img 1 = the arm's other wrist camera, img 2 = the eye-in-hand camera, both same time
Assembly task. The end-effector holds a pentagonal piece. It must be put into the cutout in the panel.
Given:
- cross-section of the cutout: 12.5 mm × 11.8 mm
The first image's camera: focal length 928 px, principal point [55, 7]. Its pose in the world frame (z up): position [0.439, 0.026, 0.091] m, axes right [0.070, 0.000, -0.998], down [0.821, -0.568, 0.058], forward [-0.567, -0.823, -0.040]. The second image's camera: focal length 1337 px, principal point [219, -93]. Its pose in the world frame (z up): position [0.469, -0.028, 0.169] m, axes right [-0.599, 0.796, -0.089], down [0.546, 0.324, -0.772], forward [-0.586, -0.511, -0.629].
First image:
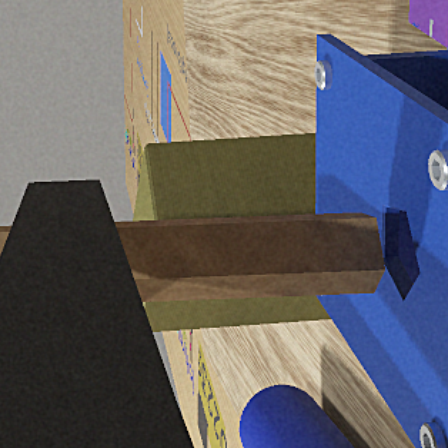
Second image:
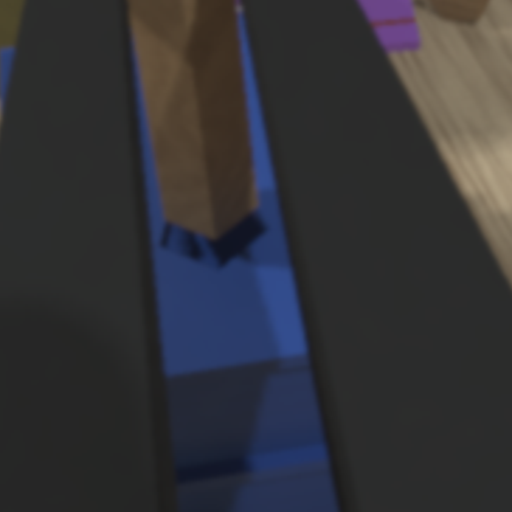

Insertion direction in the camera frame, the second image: [0.09, 0.77, 0.63]
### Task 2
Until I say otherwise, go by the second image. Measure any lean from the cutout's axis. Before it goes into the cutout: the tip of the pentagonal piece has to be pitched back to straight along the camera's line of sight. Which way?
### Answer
Away from the lens
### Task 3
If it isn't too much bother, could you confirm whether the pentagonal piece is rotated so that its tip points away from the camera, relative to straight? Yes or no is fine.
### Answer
No
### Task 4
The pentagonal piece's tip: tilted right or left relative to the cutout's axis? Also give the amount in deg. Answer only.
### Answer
0 deg
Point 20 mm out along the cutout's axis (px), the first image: [253, 258]
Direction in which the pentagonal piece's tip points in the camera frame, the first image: [1.00, -0.04, -0.01]
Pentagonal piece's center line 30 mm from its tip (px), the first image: [152, 258]
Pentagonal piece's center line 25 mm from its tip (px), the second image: [188, 41]
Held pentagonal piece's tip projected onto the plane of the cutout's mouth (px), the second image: [212, 220]
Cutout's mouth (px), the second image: [212, 222]
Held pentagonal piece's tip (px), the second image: [209, 201]
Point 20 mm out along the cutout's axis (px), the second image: [195, 107]
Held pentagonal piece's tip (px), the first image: [370, 249]
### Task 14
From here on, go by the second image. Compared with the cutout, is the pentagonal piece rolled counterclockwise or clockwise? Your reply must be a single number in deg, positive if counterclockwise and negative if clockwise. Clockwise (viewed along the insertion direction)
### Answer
0
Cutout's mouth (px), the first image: [398, 248]
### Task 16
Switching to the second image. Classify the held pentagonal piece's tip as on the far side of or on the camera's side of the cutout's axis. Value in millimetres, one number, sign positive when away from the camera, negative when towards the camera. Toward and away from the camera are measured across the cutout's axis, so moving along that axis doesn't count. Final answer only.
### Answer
0.3
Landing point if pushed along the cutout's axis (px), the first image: [397, 247]
